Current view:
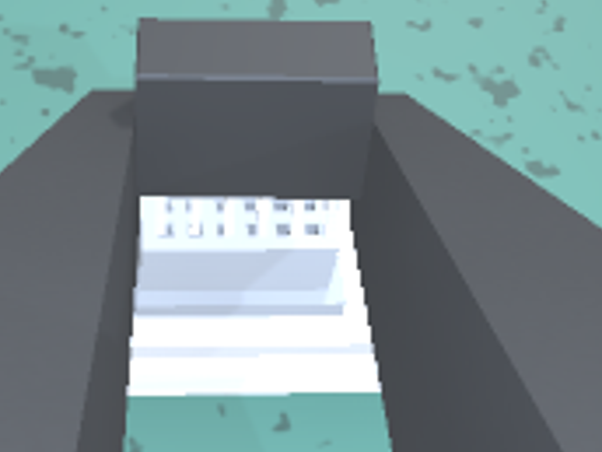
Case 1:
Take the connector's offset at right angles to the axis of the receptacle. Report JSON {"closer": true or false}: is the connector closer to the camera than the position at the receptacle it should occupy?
{"closer": true}

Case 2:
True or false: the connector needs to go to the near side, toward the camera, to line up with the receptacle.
False

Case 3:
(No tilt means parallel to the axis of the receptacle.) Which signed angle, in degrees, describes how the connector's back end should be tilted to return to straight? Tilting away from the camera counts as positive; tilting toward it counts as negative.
-3°

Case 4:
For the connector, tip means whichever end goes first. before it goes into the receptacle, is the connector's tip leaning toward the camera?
yes

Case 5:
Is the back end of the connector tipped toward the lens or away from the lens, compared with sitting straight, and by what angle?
Away from the lens, 3°

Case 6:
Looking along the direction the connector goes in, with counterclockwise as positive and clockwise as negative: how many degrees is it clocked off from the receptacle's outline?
-4°

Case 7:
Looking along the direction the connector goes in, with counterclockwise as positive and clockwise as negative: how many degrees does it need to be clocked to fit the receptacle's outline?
4°

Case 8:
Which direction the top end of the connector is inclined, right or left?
It is inclined to the left.
